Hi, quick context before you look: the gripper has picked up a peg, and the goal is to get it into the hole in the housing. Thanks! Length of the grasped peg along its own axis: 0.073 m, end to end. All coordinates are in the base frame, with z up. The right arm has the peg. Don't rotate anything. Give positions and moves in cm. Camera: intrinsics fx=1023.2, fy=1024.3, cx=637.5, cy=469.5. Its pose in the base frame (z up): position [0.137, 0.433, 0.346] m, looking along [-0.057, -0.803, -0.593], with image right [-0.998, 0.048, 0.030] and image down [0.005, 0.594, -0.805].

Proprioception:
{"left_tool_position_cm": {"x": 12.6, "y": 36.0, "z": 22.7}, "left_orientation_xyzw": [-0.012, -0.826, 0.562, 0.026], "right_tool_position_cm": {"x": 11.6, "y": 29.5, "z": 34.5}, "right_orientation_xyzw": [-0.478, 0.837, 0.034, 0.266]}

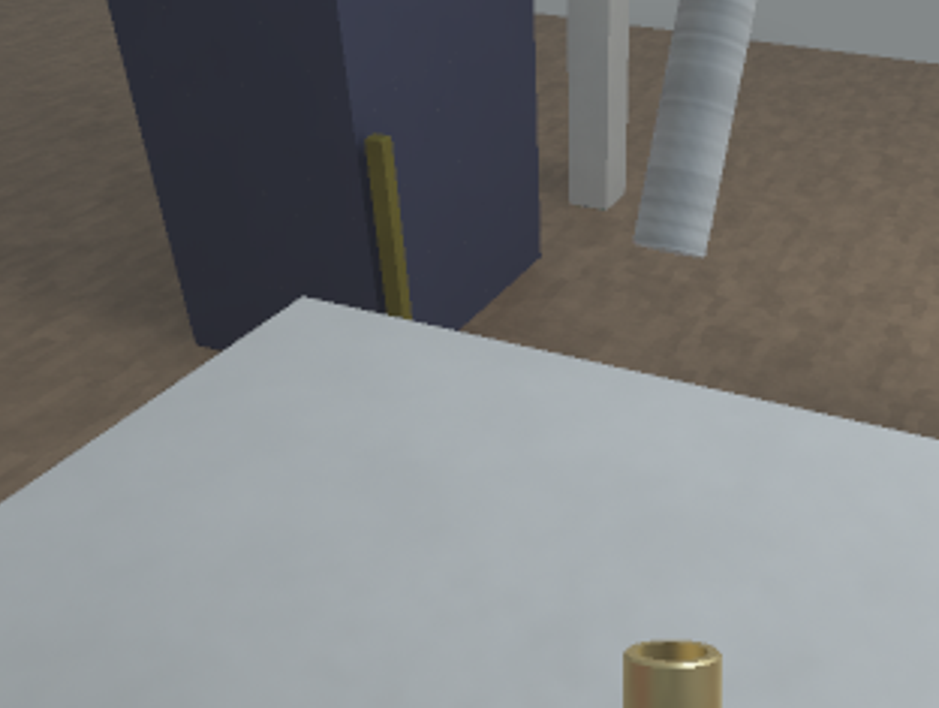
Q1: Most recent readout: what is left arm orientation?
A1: [-0.012, -0.826, 0.562, 0.026]
